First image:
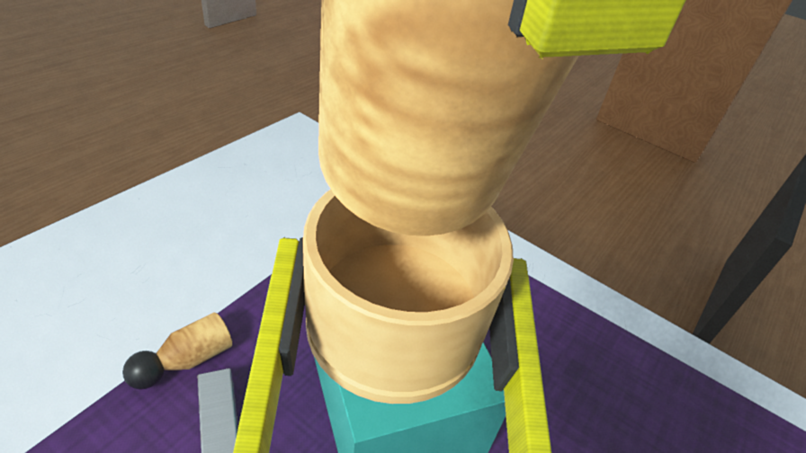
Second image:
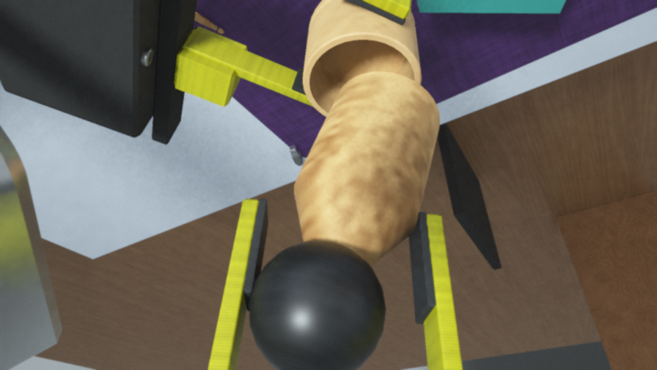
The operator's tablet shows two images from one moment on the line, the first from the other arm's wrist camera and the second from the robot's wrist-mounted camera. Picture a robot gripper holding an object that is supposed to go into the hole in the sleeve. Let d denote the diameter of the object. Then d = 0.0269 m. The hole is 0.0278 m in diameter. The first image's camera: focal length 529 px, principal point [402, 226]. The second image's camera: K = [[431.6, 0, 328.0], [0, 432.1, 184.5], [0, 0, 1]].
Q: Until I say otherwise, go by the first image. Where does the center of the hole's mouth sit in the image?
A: [410, 234]
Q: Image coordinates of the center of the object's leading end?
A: [412, 154]
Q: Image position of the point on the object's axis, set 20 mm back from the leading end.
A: [442, 47]
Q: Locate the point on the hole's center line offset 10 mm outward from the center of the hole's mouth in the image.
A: [419, 184]
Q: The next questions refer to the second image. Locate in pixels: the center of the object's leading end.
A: [386, 115]
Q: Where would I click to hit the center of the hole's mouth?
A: [361, 85]
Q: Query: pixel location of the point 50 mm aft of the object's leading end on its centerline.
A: [324, 289]
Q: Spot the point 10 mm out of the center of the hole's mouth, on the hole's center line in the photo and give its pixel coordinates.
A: [361, 111]
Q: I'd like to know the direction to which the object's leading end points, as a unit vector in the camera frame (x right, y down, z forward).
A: [0.31, -0.73, 0.61]
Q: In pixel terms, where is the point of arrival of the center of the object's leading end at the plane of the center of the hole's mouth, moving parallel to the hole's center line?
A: [385, 90]
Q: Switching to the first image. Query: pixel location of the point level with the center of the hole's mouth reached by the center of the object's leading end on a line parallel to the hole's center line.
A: [405, 204]
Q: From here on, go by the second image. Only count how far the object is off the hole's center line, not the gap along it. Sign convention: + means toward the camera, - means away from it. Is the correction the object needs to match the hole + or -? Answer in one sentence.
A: The correction is +.
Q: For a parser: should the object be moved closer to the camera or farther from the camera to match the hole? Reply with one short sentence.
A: It should be moved closer to the camera.
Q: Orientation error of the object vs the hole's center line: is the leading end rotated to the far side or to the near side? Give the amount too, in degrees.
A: far side, 4 deg
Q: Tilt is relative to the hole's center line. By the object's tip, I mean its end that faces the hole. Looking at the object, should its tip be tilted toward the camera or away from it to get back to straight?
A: toward
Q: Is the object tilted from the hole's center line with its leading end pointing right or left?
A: right
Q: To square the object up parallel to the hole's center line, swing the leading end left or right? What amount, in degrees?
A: left, 15 deg
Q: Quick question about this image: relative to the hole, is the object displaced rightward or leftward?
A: It's displaced rightward.
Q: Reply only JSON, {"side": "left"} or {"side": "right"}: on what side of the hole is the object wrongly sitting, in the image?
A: {"side": "right"}
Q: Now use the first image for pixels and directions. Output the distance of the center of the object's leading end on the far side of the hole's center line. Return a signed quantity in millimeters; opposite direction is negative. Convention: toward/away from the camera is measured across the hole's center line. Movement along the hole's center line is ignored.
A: 6.4
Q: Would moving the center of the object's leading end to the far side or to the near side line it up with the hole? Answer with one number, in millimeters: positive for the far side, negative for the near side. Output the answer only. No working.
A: -6.4
